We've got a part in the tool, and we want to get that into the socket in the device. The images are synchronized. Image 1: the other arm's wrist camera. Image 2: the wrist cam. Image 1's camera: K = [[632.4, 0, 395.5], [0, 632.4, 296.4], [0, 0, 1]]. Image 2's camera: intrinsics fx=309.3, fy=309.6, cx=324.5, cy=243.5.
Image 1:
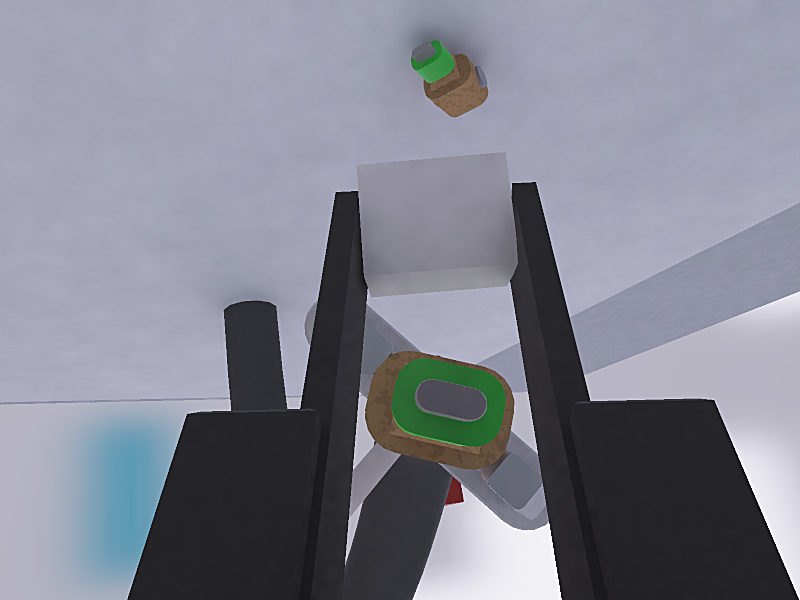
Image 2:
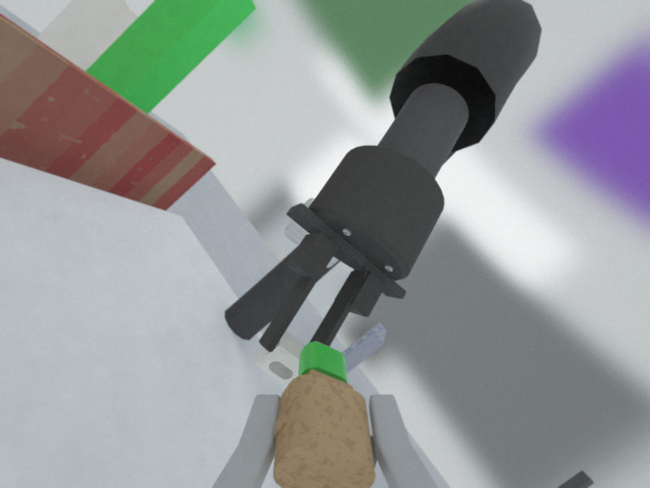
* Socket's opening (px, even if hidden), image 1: (429, 237)
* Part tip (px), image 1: (451, 399)
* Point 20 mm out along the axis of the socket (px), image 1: (428, 267)
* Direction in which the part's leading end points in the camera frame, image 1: [0.00, -0.23, -0.97]
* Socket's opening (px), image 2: (280, 370)
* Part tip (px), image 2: (322, 348)
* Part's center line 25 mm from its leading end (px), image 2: (322, 390)
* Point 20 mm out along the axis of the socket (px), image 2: (277, 403)
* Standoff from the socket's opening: 6 mm
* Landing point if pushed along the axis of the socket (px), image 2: (321, 340)
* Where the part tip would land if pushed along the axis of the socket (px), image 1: (453, 397)

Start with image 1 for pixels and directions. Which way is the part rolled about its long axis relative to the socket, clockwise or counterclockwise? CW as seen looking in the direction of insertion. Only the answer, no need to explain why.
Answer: Counterclockwise

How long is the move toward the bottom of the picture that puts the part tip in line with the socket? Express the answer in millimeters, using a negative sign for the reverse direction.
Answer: -28

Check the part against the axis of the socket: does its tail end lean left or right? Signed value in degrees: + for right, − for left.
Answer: -2

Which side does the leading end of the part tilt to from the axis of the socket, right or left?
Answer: Right

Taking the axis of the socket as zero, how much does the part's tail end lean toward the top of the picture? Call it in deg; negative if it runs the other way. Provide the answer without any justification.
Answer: 0

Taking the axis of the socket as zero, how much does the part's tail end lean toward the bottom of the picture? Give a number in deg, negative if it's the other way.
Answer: 0

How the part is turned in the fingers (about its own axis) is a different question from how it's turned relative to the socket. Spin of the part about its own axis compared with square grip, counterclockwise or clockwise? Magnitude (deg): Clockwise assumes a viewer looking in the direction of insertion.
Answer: Clockwise, 29°

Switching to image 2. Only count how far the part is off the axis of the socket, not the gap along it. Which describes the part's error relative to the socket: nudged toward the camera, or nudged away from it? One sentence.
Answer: It's nudged toward the camera.

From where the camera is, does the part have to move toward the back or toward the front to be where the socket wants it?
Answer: back

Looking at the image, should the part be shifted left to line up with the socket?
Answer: Yes

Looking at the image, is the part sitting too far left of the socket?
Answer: No
